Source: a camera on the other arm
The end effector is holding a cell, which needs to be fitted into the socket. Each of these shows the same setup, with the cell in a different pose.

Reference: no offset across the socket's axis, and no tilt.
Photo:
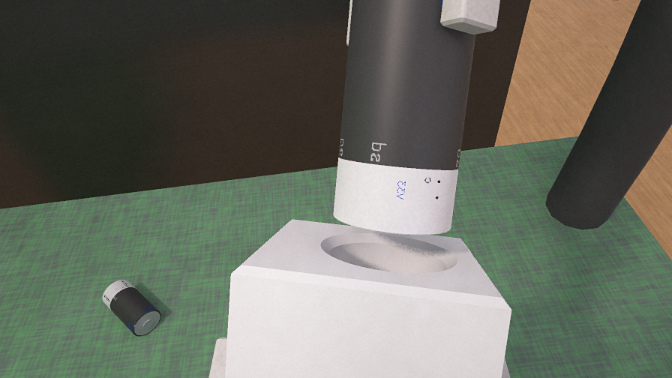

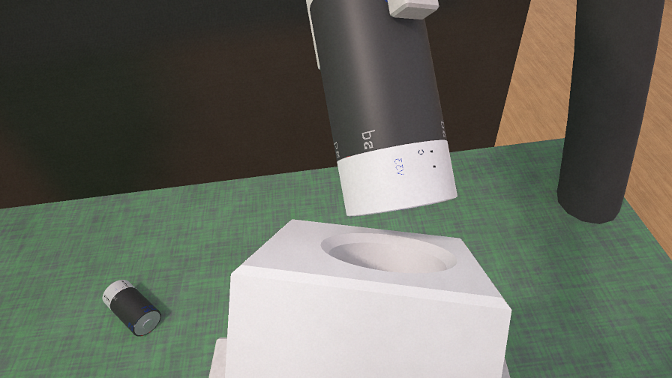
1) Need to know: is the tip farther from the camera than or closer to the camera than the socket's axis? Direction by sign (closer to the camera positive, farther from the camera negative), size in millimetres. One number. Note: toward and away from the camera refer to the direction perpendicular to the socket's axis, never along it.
-5.7

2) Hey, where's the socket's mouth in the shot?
(387, 250)

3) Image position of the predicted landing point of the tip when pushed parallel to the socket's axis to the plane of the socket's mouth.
(396, 245)

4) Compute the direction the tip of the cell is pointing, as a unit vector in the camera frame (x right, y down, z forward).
[0.18, 0.98, -0.02]

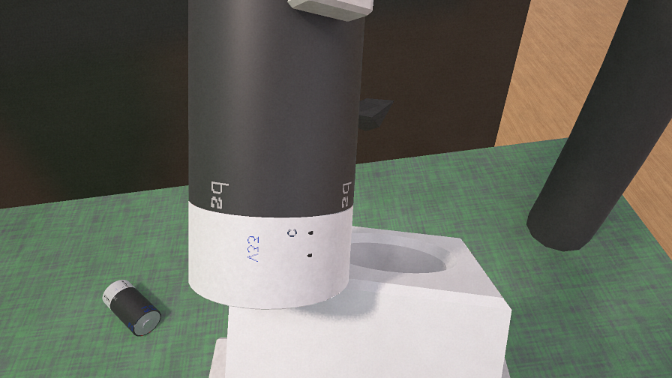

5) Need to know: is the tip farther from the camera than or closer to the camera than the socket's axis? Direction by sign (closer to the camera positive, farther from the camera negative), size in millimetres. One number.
26.0

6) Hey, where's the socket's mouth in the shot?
(387, 250)

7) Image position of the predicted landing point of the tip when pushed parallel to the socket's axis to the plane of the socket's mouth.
(270, 280)

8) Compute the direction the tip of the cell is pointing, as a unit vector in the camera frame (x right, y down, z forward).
[-0.05, 0.99, 0.16]

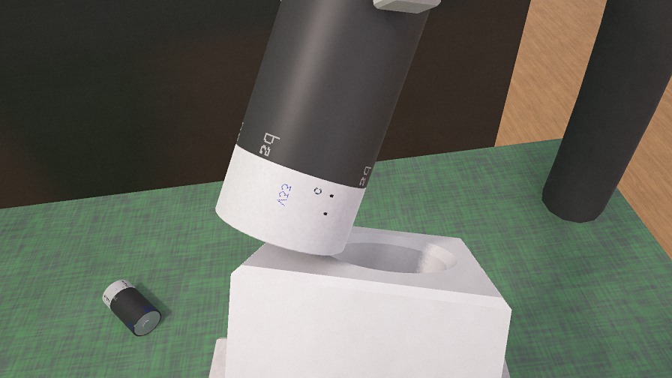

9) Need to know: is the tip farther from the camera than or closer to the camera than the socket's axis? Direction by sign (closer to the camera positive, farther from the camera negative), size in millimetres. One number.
12.5

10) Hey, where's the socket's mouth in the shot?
(387, 250)

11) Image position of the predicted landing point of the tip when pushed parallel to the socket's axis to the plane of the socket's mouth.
(278, 256)

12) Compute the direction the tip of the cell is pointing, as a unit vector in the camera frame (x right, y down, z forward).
[-0.33, 0.94, 0.12]

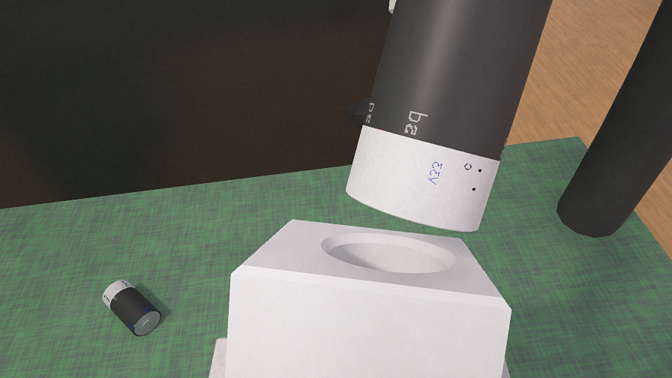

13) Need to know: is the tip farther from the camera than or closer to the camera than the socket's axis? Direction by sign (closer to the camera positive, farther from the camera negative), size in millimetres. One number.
12.1

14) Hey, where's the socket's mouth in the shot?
(387, 250)

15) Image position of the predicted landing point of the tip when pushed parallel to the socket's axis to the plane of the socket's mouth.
(403, 268)

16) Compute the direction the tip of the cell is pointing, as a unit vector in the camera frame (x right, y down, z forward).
[-0.25, 0.95, 0.17]

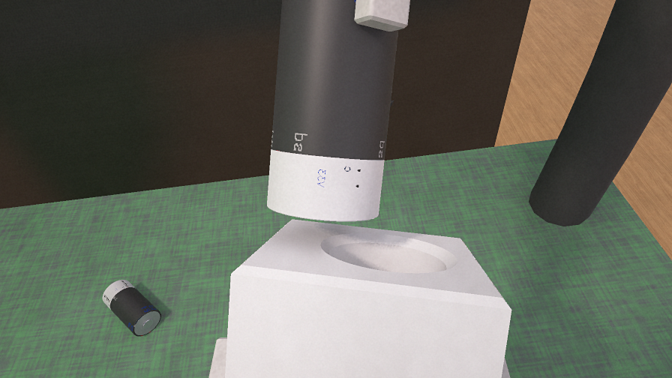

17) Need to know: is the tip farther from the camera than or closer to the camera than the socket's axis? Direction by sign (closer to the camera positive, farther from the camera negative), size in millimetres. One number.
-3.5

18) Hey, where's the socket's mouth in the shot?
(387, 250)

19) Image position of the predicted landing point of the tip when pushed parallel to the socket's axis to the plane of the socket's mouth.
(320, 239)

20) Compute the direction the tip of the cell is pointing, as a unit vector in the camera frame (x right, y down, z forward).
[-0.09, 0.99, 0.13]

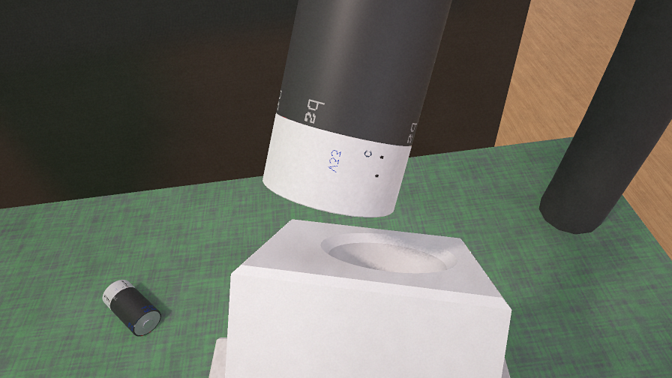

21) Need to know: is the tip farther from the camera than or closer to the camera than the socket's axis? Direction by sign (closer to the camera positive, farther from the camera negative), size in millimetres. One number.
12.5

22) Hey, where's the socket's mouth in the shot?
(387, 250)

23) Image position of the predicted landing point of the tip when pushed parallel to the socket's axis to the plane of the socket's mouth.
(322, 259)

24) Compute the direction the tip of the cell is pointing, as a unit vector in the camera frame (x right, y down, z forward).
[-0.23, 0.95, 0.23]

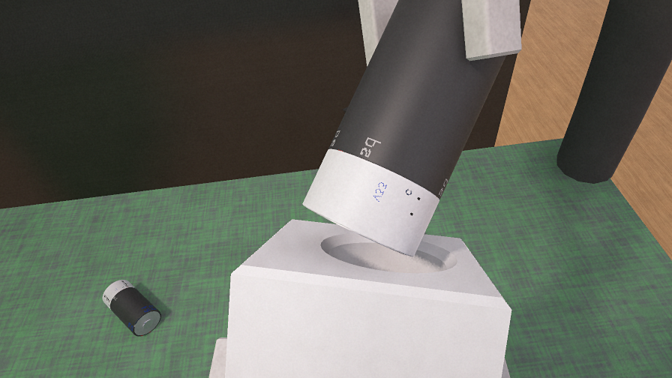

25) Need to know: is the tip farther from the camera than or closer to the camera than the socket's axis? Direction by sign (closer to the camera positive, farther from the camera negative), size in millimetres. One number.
5.2

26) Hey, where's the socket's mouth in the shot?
(387, 250)

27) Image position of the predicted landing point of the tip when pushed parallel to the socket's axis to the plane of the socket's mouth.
(354, 252)

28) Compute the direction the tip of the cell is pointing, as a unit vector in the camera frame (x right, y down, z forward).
[-0.42, 0.90, -0.03]
